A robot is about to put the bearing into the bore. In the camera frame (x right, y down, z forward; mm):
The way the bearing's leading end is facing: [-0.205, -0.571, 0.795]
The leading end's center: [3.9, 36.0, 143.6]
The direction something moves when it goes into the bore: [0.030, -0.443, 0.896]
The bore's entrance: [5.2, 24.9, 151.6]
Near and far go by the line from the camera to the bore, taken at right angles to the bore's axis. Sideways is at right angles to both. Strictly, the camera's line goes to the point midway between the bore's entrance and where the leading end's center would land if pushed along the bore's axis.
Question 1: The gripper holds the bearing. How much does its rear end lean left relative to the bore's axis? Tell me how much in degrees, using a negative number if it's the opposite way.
-13.4
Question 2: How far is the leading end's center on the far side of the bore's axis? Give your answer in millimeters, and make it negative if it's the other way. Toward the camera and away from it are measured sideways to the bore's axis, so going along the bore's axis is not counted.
+6
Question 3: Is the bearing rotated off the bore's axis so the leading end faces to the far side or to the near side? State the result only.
near side
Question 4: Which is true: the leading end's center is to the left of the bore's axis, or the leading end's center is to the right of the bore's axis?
left
